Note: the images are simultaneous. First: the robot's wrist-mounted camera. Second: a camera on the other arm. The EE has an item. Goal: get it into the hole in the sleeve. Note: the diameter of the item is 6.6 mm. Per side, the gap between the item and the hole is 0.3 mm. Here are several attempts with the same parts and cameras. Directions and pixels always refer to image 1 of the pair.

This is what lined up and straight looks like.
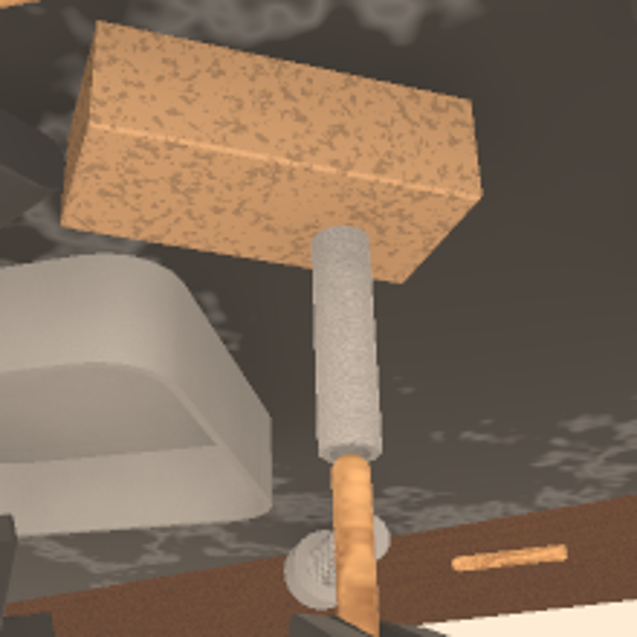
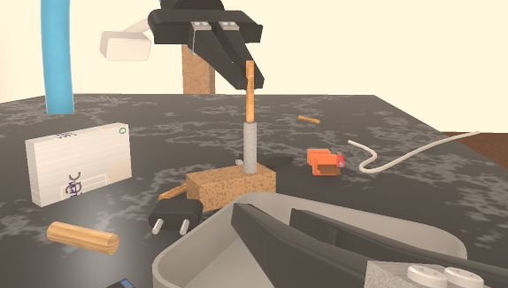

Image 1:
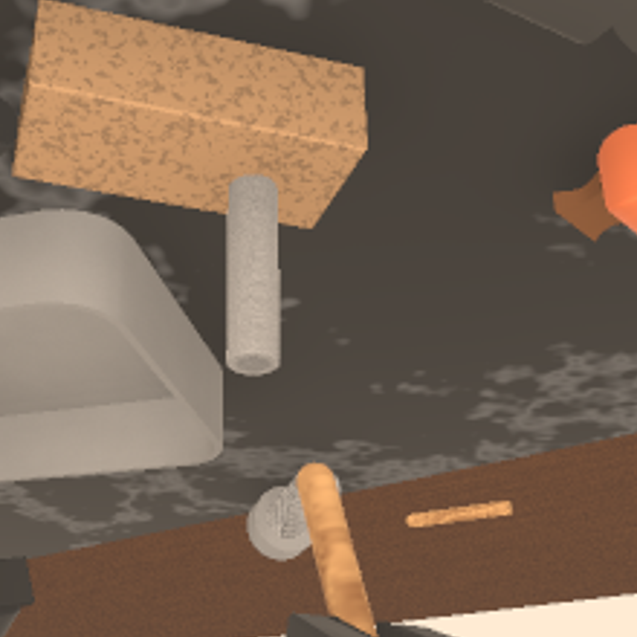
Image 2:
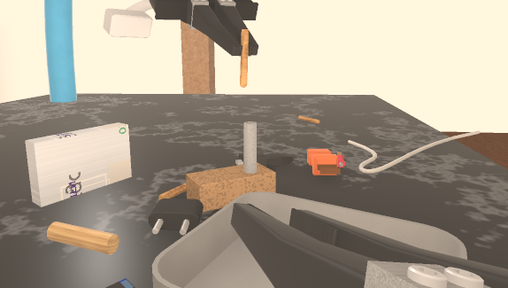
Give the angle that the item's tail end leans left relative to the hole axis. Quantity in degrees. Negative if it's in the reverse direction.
-11
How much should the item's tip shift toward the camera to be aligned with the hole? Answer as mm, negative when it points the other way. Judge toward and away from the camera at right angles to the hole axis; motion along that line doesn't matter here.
-16.6
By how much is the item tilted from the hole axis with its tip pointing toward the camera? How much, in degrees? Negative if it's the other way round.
-7
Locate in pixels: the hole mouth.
(253, 364)
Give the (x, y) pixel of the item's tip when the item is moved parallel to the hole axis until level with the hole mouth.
(307, 324)

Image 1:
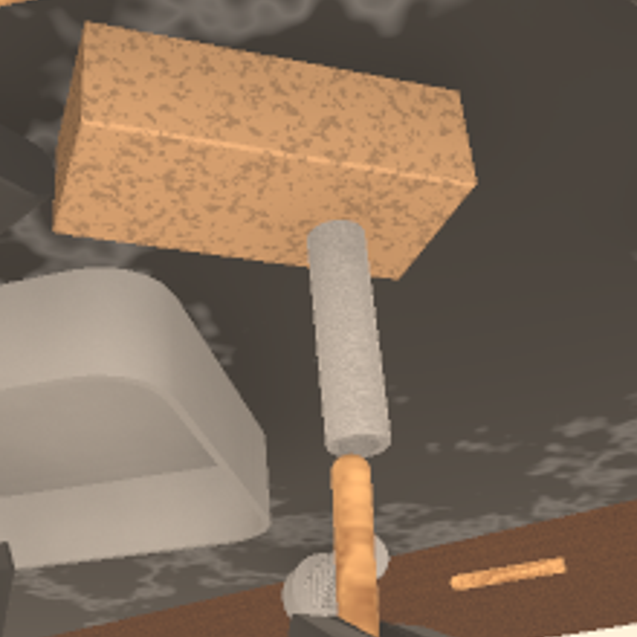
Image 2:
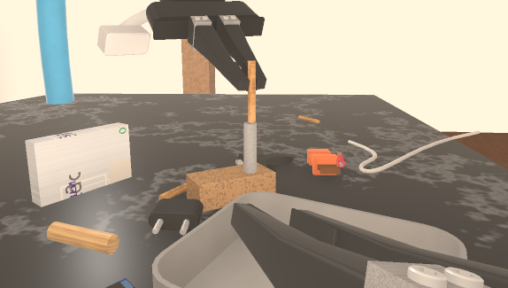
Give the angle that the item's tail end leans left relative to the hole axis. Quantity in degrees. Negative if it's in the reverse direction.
3
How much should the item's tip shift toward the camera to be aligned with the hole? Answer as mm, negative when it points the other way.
3.0
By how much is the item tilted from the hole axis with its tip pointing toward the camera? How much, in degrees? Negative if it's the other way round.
2
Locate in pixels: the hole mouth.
(358, 446)
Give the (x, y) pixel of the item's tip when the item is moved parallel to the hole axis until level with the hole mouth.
(350, 454)

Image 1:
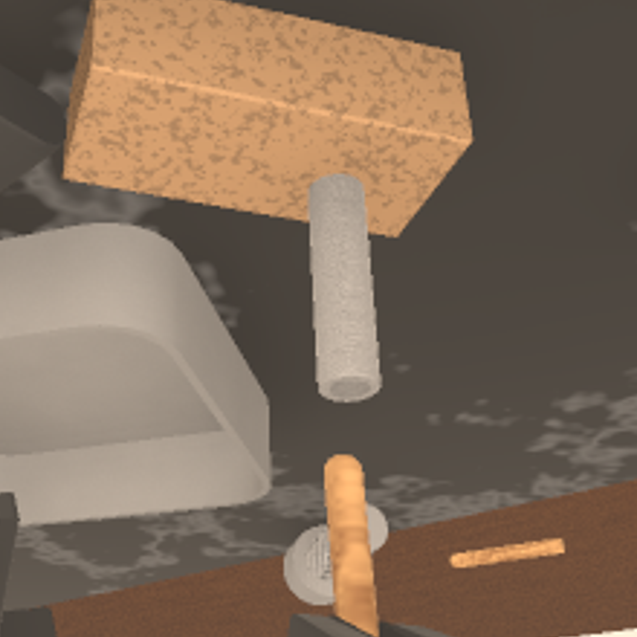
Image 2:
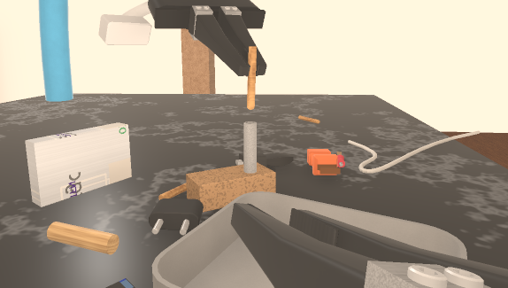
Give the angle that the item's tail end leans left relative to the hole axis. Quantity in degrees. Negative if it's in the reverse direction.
-2
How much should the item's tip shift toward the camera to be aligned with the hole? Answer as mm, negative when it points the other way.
2.1
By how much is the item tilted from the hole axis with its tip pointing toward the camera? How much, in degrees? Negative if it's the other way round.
2
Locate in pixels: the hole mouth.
(349, 389)
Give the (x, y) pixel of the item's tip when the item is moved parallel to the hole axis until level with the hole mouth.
(337, 395)

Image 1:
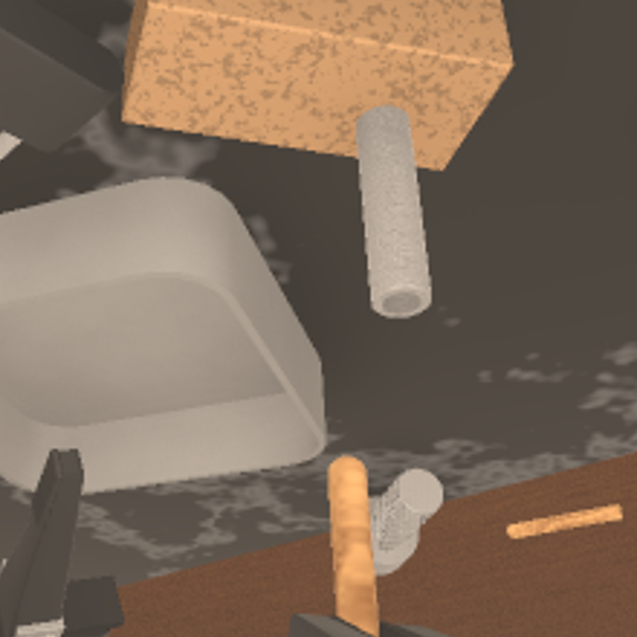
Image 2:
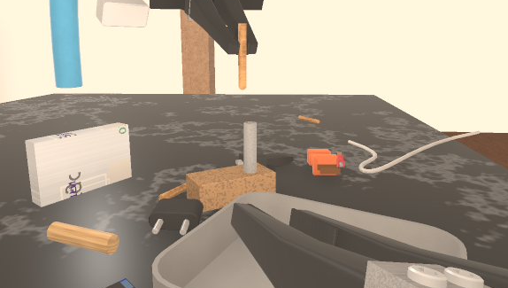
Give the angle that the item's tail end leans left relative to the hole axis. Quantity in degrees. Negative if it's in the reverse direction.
0
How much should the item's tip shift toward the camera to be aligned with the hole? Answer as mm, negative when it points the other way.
1.8
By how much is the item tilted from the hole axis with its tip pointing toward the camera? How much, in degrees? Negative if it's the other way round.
0
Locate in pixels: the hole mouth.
(401, 303)
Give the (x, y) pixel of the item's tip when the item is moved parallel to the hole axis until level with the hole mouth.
(335, 314)

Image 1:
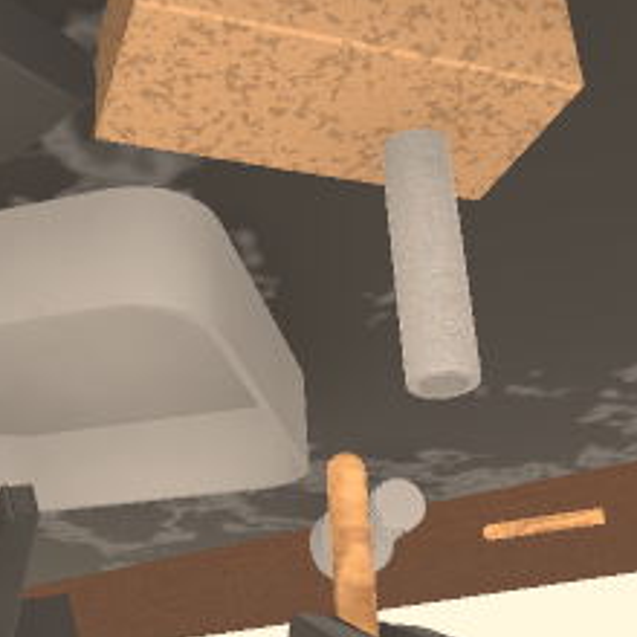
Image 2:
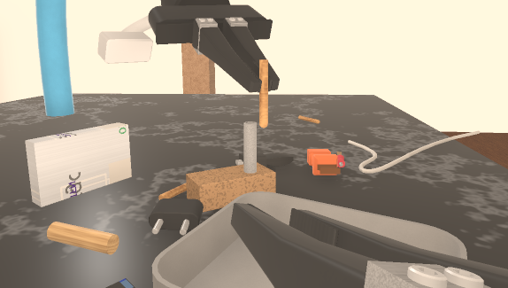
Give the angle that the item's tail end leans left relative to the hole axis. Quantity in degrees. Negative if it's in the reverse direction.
0
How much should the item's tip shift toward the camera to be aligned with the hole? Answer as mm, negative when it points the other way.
23.0
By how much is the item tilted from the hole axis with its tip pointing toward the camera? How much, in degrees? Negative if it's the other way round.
0
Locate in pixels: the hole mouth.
(443, 385)
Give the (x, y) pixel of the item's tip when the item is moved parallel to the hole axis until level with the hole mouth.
(343, 447)
